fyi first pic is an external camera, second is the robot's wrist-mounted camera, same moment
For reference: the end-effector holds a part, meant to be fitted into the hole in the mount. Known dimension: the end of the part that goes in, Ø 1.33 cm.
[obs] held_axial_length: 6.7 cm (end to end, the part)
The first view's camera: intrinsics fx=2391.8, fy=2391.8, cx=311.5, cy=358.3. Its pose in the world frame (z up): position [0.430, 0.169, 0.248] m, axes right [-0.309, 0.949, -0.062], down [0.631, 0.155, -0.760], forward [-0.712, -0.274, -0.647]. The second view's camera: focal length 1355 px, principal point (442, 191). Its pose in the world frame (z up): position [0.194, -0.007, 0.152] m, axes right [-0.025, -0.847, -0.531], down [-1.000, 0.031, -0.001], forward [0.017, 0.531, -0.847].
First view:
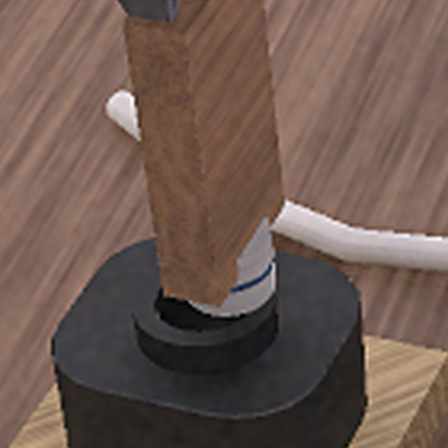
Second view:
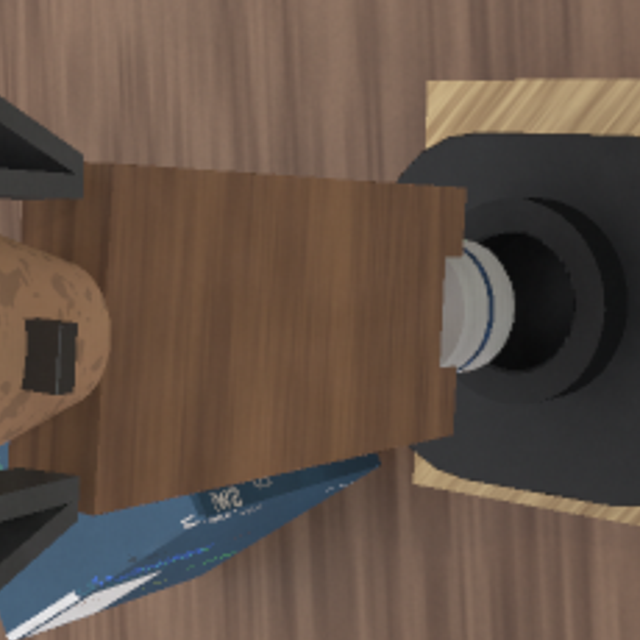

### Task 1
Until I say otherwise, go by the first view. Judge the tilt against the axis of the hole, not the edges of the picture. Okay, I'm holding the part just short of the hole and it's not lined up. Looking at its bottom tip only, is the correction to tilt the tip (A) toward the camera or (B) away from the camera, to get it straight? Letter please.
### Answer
A
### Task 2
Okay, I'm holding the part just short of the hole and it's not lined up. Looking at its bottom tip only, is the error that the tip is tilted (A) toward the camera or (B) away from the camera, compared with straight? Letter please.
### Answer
B
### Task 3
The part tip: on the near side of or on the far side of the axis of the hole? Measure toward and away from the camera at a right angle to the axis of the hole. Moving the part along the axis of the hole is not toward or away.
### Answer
Near side
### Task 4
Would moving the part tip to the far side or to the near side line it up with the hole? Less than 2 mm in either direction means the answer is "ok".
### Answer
ok
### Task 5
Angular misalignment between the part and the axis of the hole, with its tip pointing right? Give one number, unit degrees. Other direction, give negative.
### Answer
+1
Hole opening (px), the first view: (204, 299)
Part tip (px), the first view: (230, 286)
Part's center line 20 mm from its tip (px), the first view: (216, 175)
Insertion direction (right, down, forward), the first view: [0.06, 0.76, 0.65]
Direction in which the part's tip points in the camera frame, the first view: [0.07, 0.74, 0.67]
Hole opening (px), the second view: (510, 301)
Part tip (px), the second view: (459, 304)
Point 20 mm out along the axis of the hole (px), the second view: (399, 317)
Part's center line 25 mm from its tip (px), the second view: (304, 315)
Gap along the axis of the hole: 3 mm
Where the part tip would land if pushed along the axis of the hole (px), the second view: (474, 302)
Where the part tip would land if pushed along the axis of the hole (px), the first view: (231, 303)
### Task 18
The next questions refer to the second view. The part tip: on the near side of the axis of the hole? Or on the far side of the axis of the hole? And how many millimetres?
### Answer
4 mm to the far side
